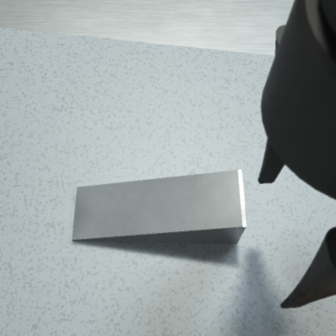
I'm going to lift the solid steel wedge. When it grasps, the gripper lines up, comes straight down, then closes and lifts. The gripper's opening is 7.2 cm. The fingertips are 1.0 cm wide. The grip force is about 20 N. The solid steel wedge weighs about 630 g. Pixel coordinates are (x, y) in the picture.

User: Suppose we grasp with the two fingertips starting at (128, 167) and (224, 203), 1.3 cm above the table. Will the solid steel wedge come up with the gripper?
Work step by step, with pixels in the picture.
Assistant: Way in: a finger hits the solid steel wedge at (233, 188).
Answer: No.
